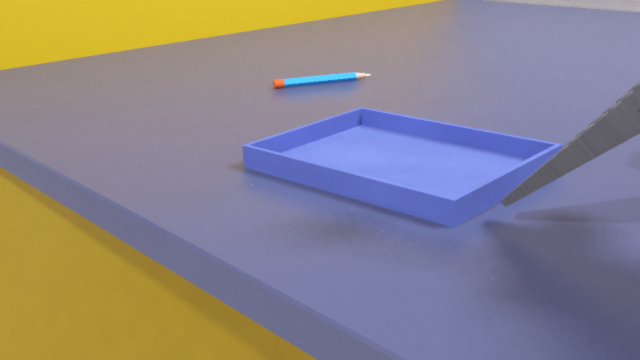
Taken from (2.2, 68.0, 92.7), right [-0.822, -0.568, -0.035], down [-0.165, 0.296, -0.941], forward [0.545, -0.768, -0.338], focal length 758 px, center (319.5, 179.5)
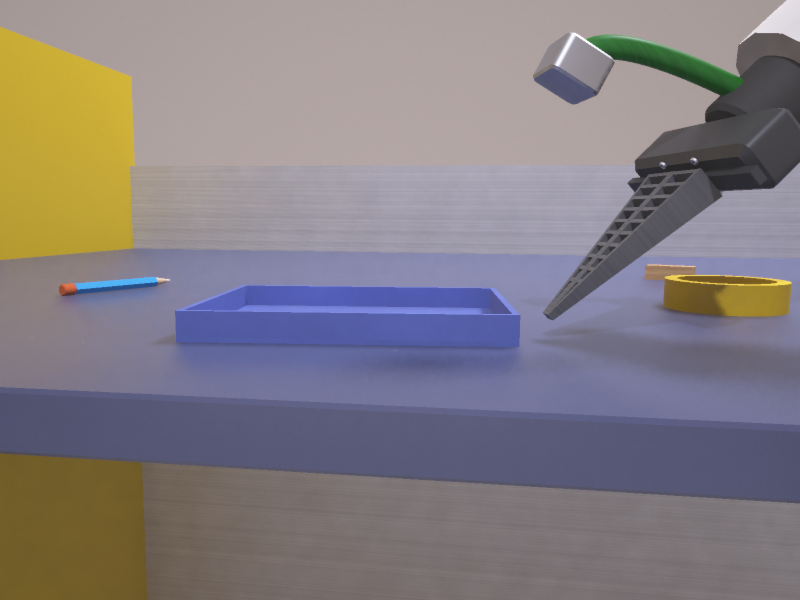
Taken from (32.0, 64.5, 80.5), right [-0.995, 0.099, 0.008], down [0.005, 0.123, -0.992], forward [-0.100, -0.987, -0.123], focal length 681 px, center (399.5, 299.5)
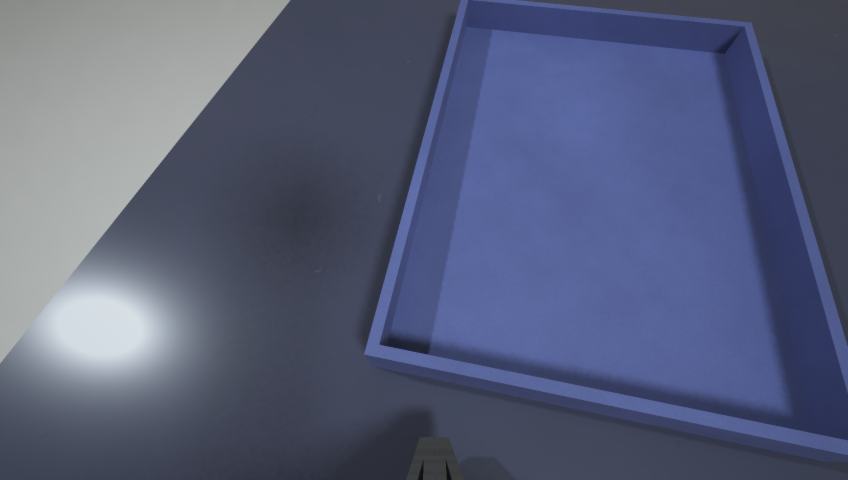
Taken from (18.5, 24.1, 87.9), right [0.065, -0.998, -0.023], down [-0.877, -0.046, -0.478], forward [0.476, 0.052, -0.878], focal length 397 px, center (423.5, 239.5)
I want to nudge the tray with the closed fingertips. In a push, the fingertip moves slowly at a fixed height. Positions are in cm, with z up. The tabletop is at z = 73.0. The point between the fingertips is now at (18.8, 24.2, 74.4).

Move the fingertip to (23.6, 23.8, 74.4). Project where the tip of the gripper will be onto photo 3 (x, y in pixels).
(451, 296)

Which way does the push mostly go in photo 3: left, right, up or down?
up

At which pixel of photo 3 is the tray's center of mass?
(590, 171)

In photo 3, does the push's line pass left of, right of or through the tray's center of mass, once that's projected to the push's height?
Left of it

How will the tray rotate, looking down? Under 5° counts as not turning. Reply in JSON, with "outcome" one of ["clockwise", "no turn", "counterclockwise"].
{"outcome": "clockwise"}
